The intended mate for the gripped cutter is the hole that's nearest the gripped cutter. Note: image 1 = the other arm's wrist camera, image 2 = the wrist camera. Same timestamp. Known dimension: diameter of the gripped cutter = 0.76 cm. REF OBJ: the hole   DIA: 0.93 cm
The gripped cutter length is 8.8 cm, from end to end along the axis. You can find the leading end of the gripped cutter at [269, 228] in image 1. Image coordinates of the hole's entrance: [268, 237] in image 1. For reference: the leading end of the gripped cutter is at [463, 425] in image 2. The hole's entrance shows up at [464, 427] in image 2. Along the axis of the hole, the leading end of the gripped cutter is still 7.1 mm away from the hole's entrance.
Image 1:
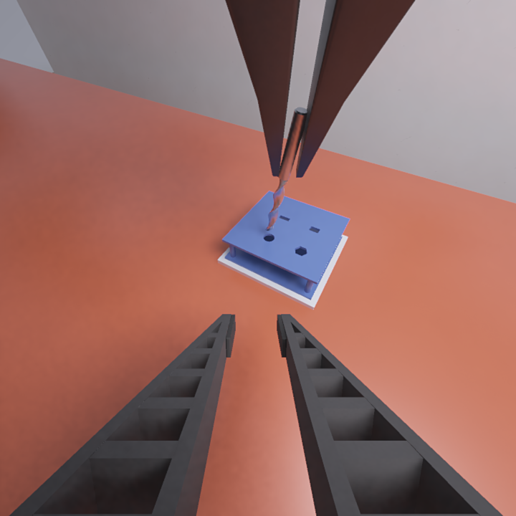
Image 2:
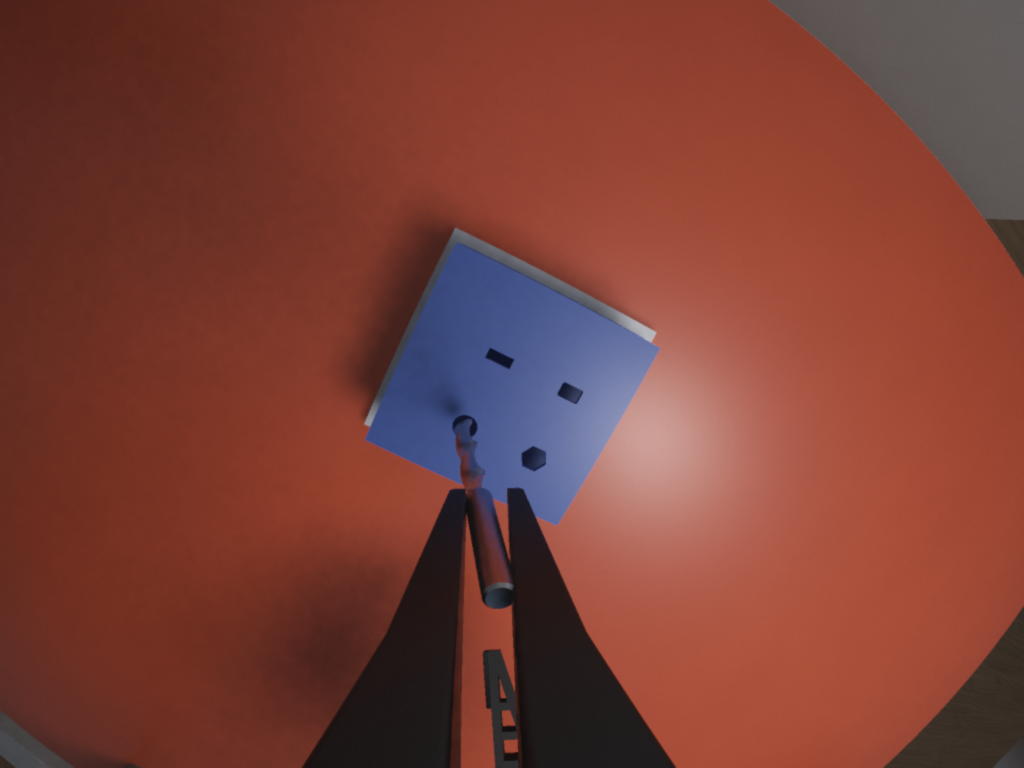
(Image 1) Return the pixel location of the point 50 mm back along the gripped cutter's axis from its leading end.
[284, 175]

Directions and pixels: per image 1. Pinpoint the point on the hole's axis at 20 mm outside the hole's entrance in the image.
[270, 218]

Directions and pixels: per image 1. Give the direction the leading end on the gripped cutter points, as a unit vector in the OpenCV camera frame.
[-0.14, 0.56, 0.82]

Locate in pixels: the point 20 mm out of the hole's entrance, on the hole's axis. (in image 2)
[461, 447]

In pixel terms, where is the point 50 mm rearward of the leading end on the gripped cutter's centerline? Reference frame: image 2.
[478, 501]

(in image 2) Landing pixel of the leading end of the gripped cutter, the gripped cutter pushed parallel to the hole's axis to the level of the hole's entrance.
[464, 419]

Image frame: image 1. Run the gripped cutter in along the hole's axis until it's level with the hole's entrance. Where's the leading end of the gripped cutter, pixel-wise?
[268, 235]

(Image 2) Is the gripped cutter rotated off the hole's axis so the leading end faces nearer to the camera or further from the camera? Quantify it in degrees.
nearer, 3°

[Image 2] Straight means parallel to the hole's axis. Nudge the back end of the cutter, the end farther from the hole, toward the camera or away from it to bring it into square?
Toward the camera

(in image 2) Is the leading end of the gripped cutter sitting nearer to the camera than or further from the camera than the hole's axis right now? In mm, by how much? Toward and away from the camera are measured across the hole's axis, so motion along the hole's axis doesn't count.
nearer, 2.9 mm

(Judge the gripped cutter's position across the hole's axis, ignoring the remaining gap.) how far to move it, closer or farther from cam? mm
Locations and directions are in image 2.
farther, 2.9 mm
